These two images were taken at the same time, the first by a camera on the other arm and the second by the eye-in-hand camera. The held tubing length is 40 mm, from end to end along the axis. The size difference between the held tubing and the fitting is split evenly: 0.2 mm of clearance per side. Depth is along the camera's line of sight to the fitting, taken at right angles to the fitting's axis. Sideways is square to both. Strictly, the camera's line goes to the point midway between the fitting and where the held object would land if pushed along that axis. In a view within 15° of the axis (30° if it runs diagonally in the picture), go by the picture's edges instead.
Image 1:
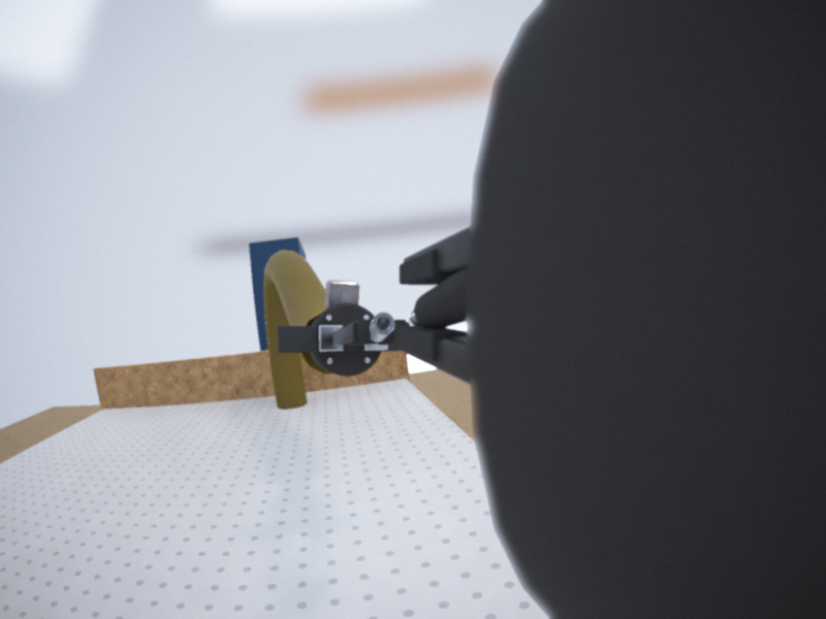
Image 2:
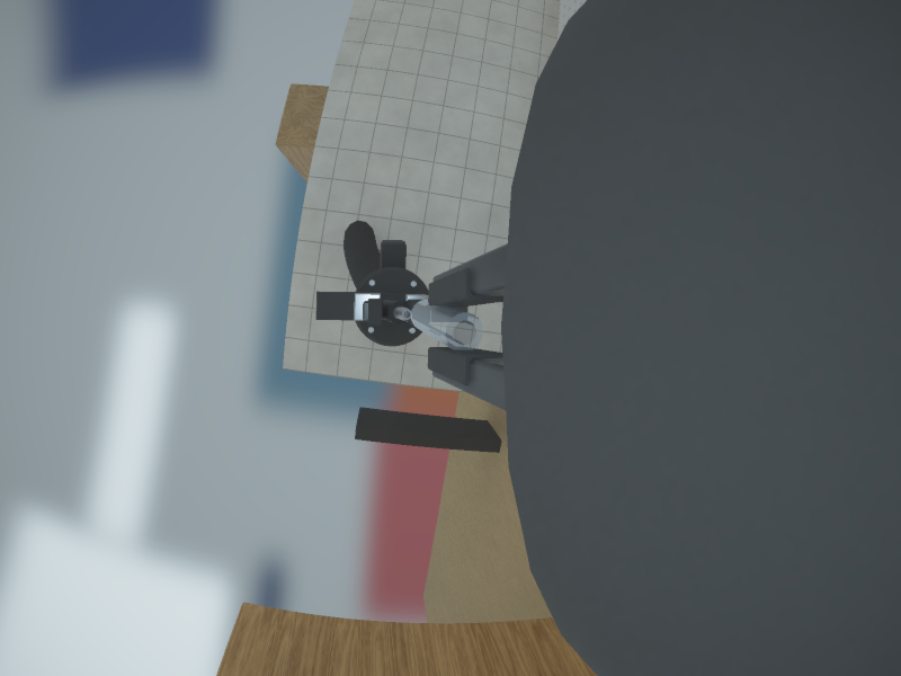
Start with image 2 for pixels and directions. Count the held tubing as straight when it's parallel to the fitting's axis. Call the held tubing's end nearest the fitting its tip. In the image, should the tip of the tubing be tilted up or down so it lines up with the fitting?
down

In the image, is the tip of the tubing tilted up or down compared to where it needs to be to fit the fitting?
up

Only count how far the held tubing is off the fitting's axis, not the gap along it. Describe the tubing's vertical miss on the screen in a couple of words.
Too far up

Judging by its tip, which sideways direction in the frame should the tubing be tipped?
Right

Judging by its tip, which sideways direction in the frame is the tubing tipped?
Left

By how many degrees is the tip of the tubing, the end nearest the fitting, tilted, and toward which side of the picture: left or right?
2° to the left

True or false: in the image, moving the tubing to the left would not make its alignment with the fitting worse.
False

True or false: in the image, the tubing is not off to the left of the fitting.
False
